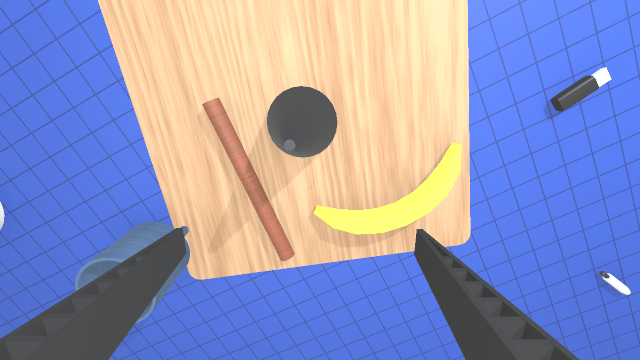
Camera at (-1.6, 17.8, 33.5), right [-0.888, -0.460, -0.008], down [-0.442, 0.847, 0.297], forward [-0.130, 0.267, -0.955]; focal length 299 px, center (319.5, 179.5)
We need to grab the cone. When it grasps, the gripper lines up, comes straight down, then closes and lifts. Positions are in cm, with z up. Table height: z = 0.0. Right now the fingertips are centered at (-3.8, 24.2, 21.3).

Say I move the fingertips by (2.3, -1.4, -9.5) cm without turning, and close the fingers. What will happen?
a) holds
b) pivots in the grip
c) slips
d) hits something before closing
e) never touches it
a

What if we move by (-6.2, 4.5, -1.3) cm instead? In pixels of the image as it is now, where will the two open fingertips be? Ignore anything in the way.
(271, 337) and (458, 339)

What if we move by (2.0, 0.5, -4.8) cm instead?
(184, 193) and (358, 194)
